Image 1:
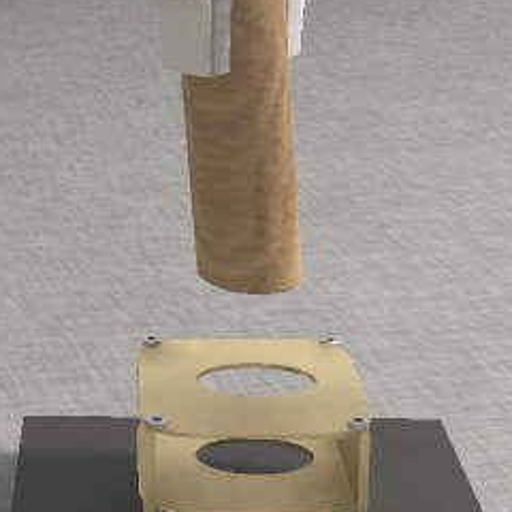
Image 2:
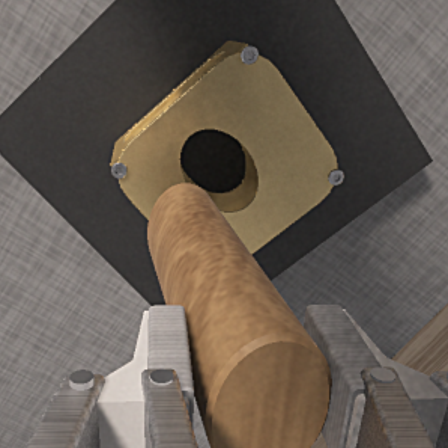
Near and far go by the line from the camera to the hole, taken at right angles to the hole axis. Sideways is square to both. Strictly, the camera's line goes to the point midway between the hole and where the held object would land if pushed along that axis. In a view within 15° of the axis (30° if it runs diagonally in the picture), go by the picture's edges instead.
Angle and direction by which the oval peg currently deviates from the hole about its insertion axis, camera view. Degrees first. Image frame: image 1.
41° clockwise
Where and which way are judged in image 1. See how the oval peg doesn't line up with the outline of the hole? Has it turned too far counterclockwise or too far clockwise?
clockwise
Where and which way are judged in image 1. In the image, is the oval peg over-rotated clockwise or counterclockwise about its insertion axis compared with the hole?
clockwise
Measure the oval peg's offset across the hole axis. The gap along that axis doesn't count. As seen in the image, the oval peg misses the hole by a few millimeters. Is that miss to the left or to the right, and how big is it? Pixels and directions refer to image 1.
To the left, 3 mm
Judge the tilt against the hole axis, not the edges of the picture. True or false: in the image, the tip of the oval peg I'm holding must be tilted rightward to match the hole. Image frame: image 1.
False
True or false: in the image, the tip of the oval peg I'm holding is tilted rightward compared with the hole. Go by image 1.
True
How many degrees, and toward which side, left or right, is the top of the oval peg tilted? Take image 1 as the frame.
5 degrees, left
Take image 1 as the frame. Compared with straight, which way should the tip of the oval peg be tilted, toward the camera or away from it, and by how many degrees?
Toward the camera, 4°
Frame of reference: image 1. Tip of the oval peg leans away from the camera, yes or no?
Yes
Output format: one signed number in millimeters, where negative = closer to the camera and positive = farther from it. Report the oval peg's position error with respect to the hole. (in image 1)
23
